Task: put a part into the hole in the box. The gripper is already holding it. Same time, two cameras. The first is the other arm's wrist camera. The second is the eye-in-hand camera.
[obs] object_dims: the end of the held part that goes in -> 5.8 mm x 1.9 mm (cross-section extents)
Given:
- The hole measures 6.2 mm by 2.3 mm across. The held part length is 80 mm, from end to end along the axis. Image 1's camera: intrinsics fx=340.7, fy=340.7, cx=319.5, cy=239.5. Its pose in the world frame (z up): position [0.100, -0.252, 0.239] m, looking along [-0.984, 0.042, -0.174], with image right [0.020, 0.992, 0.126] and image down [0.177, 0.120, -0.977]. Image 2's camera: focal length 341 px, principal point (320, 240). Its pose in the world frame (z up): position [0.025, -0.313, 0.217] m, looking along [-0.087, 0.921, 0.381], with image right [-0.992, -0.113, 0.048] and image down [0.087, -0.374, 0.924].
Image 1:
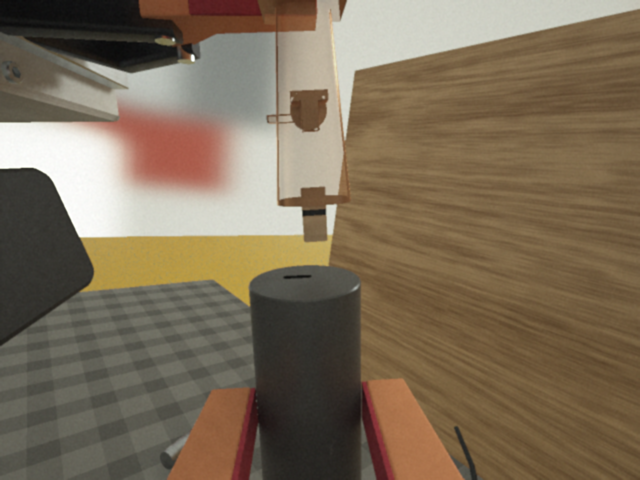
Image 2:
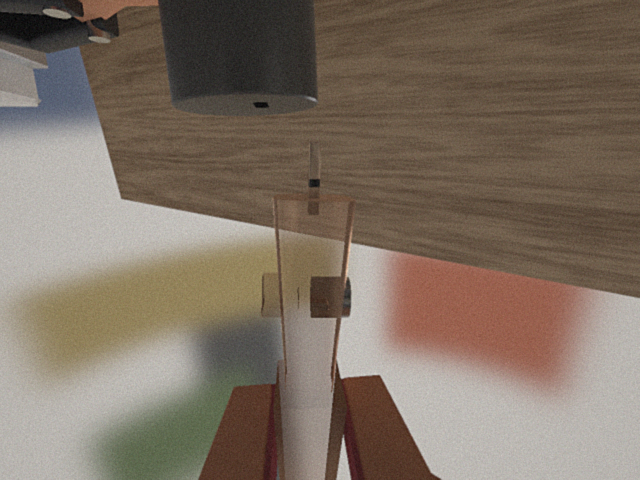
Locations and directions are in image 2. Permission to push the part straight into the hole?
Not yet. Swing the part's rear end 4.2° to the right, pivoting on its tip. Shift the part 8.8 mm to the left and 4.5 mm nearer to the camera. Then slide it straight in.

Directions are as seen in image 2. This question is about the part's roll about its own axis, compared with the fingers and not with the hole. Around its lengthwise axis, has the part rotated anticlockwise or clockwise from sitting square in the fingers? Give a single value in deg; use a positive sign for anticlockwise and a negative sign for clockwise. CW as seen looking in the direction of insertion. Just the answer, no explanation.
-0.1
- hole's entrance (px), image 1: (297, 276)
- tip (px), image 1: (315, 240)
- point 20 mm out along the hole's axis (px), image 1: (293, 184)
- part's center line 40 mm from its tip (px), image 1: (305, 57)
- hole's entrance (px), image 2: (261, 105)
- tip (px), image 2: (314, 143)
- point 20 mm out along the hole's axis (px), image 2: (270, 225)
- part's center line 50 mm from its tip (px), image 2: (308, 387)
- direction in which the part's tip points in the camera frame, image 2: [0.03, -0.98, -0.20]
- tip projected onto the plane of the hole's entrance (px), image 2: (313, 107)
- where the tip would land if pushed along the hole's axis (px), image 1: (316, 265)
